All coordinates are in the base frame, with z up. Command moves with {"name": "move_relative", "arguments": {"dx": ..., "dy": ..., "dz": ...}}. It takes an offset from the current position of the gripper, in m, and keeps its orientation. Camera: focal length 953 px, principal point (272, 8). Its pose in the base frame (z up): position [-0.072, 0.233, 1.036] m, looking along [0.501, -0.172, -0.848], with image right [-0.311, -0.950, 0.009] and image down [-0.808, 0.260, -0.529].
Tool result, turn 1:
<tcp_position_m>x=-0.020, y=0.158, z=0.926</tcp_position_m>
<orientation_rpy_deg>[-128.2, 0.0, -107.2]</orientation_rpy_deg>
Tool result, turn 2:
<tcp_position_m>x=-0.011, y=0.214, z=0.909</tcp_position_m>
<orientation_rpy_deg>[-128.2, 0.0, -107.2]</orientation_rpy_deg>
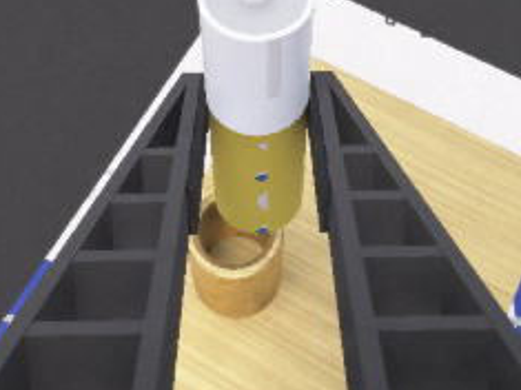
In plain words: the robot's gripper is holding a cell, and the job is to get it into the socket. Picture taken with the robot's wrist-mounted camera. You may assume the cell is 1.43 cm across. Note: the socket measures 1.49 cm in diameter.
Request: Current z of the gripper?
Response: 0.909
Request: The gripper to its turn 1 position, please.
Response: {"name": "move_relative", "arguments": {"dx": -0.009, "dy": -0.056, "dz": 0.017}}
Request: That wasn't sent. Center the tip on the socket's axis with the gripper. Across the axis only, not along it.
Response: {"name": "move_relative", "arguments": {"dx": 0.010, "dy": 0.002, "dz": 0.000}}
